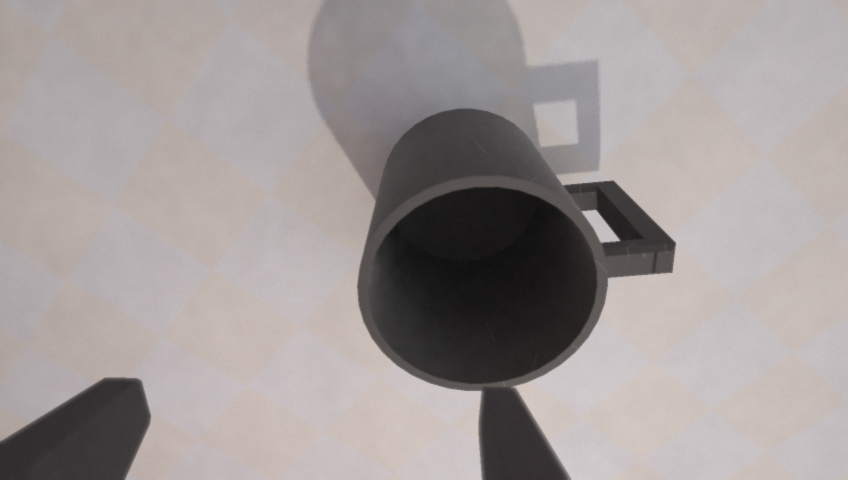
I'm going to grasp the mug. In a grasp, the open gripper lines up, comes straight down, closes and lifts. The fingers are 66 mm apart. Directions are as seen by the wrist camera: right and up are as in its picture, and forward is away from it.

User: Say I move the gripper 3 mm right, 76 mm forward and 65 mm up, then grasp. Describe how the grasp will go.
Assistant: A finger hits the mug on the way in.

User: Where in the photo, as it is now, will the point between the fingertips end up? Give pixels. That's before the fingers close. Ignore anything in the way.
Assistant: (369, 145)

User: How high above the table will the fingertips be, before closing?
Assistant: 74 mm

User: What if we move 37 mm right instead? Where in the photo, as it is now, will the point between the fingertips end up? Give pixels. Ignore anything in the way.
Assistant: (499, 403)

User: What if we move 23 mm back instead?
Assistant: (282, 449)
